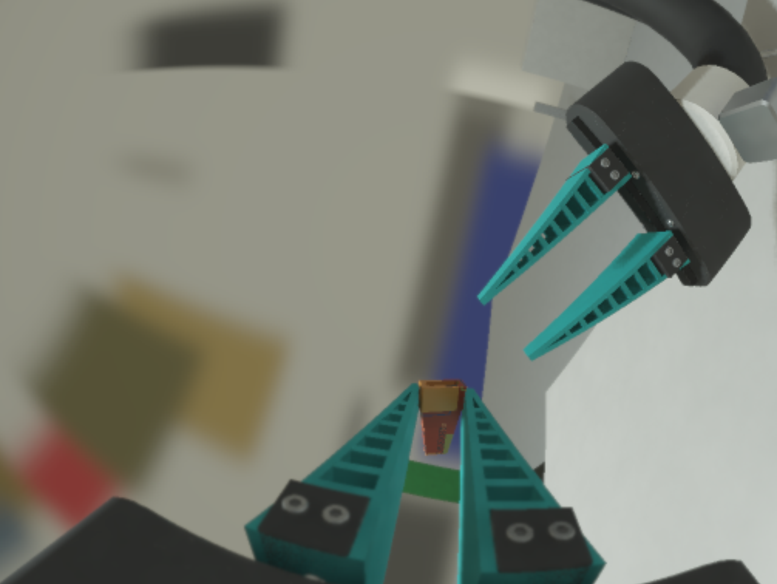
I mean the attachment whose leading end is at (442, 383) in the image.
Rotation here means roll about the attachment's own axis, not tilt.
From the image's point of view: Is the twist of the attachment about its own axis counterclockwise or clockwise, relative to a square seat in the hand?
counterclockwise
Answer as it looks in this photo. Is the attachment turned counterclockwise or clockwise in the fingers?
counterclockwise
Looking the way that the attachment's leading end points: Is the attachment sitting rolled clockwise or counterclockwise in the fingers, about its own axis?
clockwise
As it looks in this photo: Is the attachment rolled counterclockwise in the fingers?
yes
